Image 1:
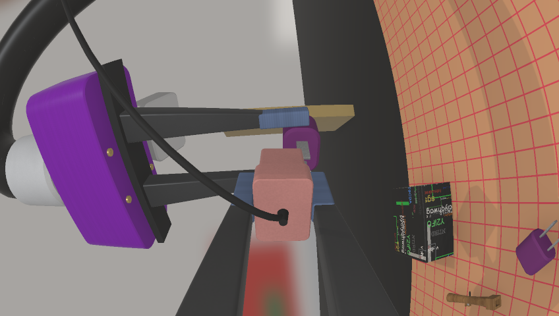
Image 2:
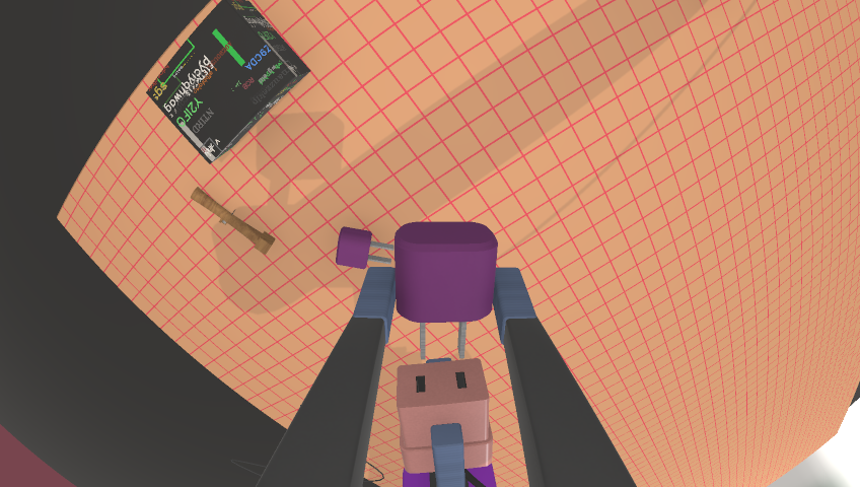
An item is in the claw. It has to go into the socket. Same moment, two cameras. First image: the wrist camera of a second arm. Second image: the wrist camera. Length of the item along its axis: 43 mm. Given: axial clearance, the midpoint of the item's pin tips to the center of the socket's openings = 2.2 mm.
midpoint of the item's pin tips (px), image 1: (303, 169)
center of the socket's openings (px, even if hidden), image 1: (281, 173)
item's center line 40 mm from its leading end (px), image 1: (299, 136)
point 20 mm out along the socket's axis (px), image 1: (281, 157)
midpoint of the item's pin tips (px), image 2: (441, 354)
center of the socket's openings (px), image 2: (440, 382)
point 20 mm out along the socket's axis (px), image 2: (436, 331)
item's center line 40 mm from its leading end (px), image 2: (445, 241)
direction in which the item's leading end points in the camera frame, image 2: [-0.01, 0.93, 0.37]
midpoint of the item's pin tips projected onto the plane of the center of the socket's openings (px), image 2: (442, 359)
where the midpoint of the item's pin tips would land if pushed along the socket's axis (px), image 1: (303, 171)
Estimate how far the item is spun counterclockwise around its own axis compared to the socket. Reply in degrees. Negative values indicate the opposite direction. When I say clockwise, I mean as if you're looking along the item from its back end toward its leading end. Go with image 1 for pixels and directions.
0
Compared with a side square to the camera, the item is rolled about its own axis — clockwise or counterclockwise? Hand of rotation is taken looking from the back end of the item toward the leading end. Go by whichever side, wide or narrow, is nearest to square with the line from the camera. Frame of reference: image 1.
counterclockwise
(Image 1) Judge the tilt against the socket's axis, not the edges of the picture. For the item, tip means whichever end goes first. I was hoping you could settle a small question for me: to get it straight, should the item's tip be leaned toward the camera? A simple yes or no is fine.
Yes
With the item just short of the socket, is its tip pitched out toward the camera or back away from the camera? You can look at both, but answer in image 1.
Back away from the camera
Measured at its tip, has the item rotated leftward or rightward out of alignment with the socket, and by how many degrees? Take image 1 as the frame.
Leftward, 2°
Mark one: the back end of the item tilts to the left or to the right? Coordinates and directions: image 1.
right
